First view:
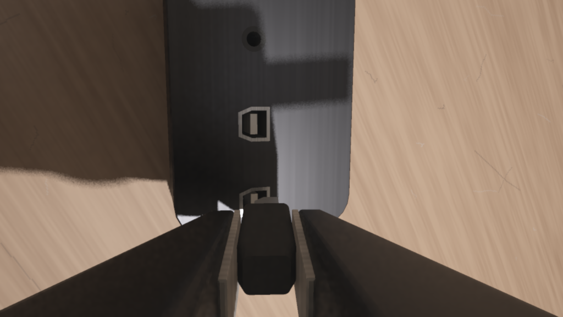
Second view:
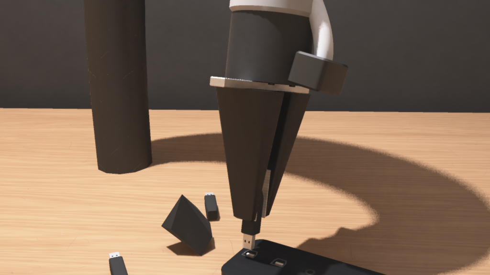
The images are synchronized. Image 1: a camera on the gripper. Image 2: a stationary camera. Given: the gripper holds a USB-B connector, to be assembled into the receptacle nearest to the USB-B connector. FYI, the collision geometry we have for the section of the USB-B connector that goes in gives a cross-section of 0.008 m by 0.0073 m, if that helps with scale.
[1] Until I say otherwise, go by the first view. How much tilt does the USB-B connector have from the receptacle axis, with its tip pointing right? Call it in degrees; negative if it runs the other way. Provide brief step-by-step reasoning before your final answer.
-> Tip at (266, 209)
30 mm back along its center line: (266, 246)
If it were straight, that would be at (298, 242)
The difference has a component of 30.8 px left
At about 3.96 px/mm, that's 30.8 / 3.96 = 7.8 mm
Its rear end leans asin(7.8 / 30) = 15° that way, so its tip points right
So: 15

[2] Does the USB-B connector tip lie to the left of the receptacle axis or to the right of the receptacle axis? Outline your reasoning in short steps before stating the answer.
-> Tip at (266, 209), receptacle at (254, 204)
Gap along the axis ≈ 6.3 mm
Pushed straight in, it lands at (261, 204)
Its miss has a component of 6.4 px right
Scale that way ≈ 3.0 px/mm
Offset = 6.4 / 3.0 = 2.1 mm
So: Right

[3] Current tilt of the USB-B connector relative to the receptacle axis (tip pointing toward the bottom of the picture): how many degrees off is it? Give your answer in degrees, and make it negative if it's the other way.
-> -1

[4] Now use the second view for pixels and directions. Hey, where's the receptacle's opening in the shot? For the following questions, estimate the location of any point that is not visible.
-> (250, 253)

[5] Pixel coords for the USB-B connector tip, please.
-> (248, 247)

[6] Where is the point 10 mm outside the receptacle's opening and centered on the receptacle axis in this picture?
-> (250, 242)

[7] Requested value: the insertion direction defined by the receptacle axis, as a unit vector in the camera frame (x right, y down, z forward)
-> [0.02, 0.94, 0.33]

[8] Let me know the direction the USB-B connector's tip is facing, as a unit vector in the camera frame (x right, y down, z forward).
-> [-0.11, 0.99, 0.10]

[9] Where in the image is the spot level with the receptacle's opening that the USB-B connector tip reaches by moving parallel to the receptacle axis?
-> (248, 254)

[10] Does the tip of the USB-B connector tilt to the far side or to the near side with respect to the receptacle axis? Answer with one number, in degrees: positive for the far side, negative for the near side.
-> -13

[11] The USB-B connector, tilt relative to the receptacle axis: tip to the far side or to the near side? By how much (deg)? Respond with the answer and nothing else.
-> 13° to the near side

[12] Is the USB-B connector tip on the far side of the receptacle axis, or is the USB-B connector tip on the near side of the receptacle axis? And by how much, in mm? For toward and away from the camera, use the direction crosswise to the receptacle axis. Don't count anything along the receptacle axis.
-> 1.7 mm to the near side

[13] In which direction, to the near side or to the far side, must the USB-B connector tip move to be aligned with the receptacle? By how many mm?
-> 1.7 mm to the far side
